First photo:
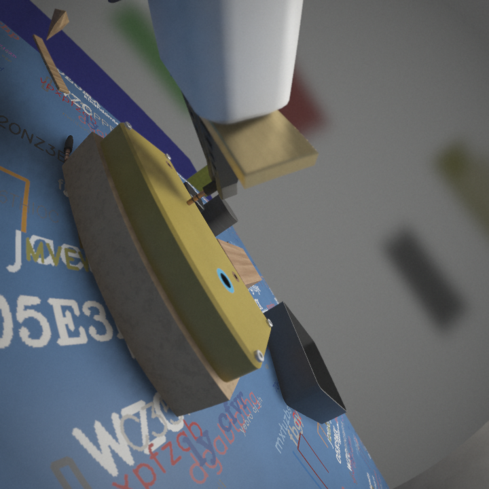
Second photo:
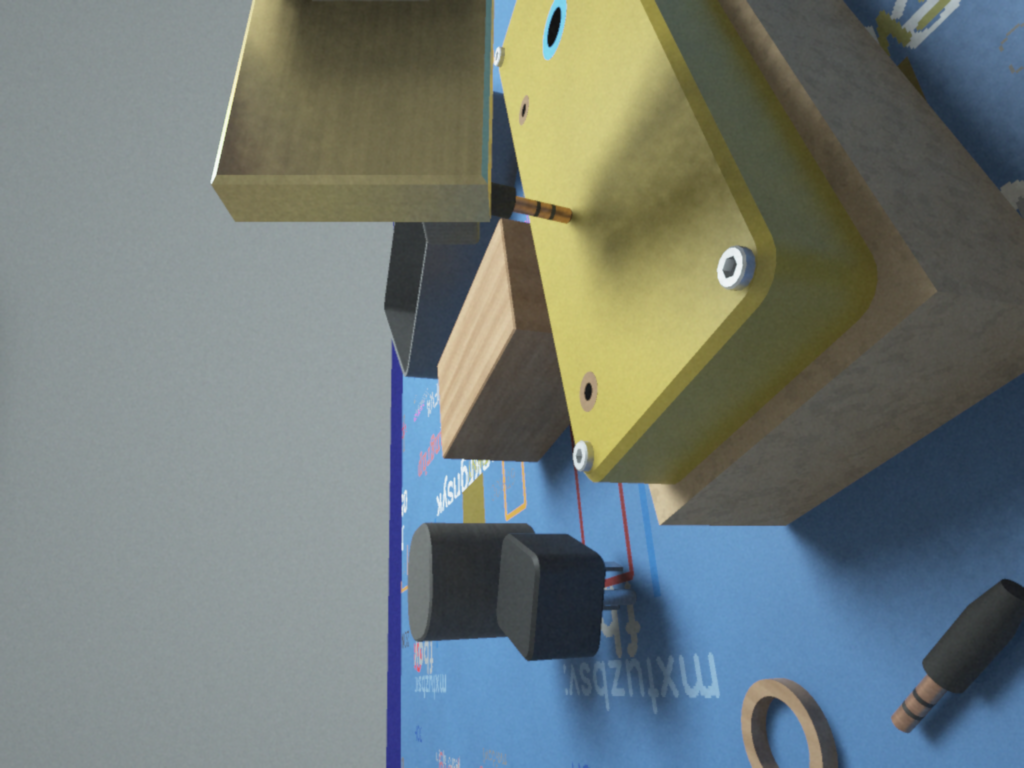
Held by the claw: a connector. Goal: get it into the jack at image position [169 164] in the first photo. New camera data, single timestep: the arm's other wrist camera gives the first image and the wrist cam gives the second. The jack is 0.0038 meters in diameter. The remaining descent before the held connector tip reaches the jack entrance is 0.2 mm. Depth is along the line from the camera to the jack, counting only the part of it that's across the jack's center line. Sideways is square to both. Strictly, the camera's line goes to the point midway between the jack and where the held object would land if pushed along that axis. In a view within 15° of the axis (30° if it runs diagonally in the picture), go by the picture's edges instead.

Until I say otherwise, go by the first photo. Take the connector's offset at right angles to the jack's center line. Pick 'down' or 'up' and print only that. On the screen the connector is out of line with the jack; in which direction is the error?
down
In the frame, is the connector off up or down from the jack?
down
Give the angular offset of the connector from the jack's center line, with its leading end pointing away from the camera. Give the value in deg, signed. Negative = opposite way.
2
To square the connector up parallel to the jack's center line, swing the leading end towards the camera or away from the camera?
towards
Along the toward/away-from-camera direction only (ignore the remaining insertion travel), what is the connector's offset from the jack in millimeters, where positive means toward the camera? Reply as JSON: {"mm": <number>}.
{"mm": 29.5}
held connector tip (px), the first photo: [187, 203]
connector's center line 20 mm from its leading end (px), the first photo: [213, 186]
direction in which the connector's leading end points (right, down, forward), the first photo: [-0.85, 0.50, 0.15]
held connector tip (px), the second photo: [570, 216]
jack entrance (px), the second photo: [588, 391]
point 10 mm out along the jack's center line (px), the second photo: [542, 388]
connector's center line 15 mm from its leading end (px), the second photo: [506, 202]
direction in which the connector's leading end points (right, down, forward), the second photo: [0.94, 0.13, 0.31]
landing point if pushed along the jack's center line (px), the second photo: [571, 216]
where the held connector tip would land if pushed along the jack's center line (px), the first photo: [187, 203]
